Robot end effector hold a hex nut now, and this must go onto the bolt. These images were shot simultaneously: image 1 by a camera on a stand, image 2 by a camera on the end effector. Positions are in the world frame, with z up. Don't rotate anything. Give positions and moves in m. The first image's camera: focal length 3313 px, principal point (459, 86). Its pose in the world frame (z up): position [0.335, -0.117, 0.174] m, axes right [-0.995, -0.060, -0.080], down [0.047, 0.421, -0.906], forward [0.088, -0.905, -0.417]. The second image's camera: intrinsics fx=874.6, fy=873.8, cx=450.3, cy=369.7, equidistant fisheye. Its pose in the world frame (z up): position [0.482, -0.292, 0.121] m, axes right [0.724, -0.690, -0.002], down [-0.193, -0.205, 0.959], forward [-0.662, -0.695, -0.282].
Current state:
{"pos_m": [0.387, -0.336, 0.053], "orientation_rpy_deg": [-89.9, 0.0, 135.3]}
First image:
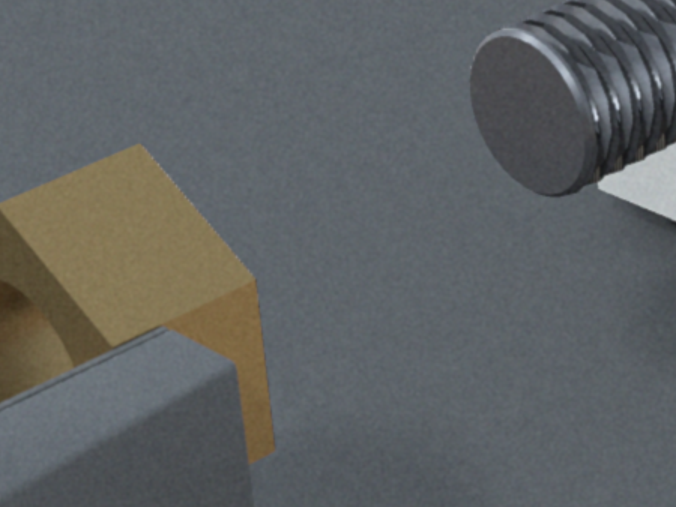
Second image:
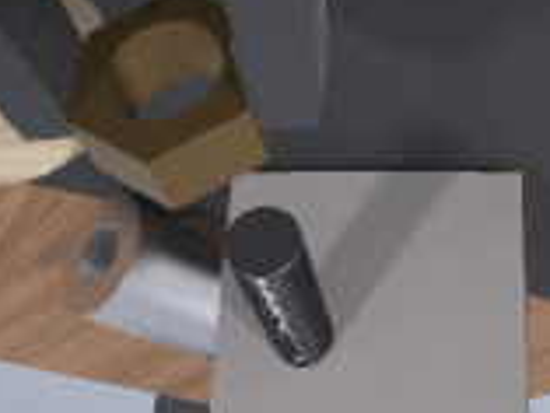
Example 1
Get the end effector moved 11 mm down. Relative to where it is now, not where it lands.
[0.000, 0.000, -0.011]
